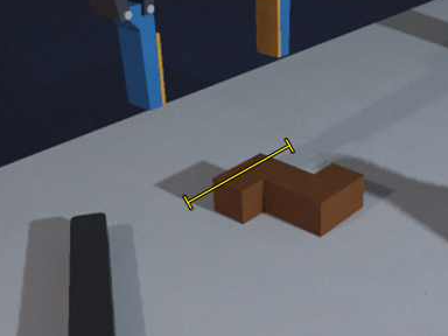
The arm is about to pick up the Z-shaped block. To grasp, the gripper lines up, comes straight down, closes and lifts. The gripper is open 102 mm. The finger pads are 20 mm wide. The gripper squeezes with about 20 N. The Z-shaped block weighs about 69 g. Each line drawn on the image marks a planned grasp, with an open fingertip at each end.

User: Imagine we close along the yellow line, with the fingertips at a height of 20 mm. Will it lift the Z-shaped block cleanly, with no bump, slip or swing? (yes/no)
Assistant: yes
